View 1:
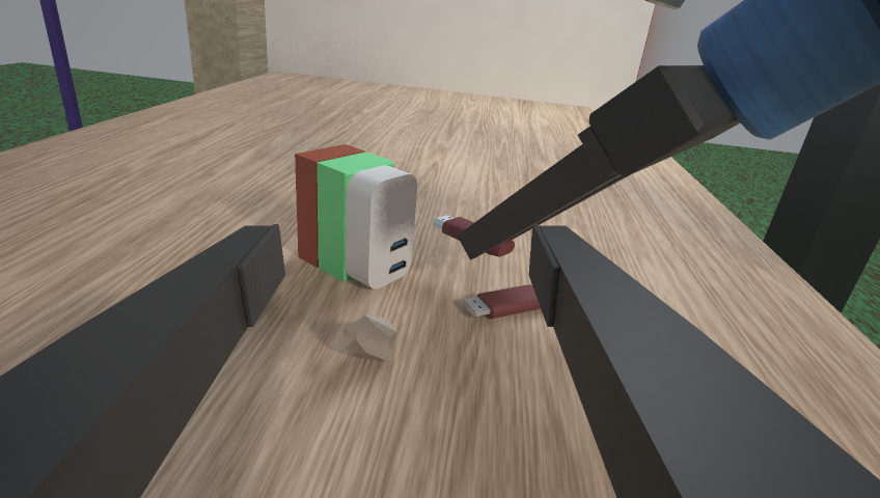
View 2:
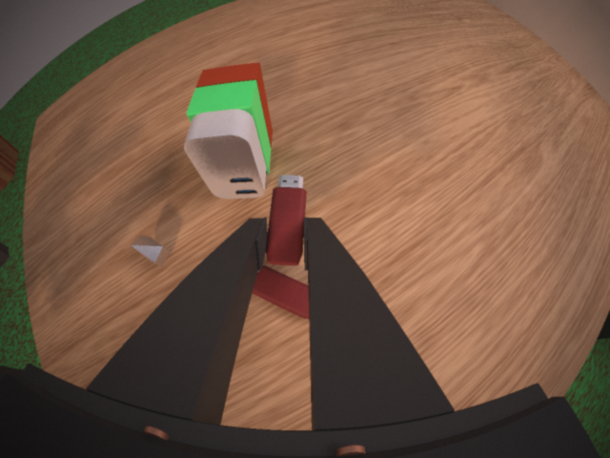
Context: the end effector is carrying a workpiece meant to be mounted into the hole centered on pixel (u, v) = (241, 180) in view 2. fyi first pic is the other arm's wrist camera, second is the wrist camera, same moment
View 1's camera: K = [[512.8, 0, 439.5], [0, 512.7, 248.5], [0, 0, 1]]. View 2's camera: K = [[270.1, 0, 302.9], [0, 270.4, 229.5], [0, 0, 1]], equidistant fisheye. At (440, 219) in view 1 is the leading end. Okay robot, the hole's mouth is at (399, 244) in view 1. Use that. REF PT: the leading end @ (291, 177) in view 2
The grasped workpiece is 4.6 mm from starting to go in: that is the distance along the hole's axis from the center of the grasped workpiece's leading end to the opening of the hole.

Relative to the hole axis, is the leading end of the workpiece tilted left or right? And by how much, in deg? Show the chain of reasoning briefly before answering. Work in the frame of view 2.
Leading end at (291, 177)
50 mm back along its center line: (283, 262)
If it were straight, that would be at (289, 263)
The difference has a component of 6.3 px left
At about 2.0 px/mm, that's 6.3 / 2.0 = 3.2 mm
Its tail end leans asin(3.2 / 50) = 4° that way, so its leading end points right
Final answer: Right, 4°

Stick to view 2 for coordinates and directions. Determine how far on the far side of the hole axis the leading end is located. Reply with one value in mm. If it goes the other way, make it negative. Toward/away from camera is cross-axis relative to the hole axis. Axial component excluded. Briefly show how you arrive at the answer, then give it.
View 2: leading end at (291, 177), hole at (241, 180)
View 1: leading end at (440, 219), hole at (399, 244)
Let g be the gap along the axis, d the offset away from view 2's camera, and s the offset to the right in view 2
s ≈ 29.6 mm
In view 2 it looks -5.1 mm out along the axis: 0.85 g + 0.52 d - 0.05 s = -5.1
In view 1 it looks -24.4 mm across the axis (down is positive): 0.93 d - 0.37 s = -24.4
Solving: g = 4.6 mm, d = -14.5 mm
Final answer: -14.5

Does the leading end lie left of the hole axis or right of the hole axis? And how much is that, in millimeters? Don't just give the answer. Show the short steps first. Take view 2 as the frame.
Leading end at (291, 177), hole at (241, 180)
Gap along the axis ≈ 4.6 mm
Pushed straight in, it lands at (291, 170)
Its miss has a component of 49.4 px right
Scale that way ≈ 1.67 px/mm
Offset = 49.4 / 1.67 = 29.6 mm
Final answer: Right, 29.6 mm
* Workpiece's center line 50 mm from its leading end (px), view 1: (506, 249)
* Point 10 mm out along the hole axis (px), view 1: (412, 250)
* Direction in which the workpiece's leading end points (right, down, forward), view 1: [-0.73, -0.36, 0.58]
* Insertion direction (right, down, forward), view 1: [-0.78, -0.34, 0.53]
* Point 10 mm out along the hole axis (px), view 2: (239, 194)
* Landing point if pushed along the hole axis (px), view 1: (434, 217)
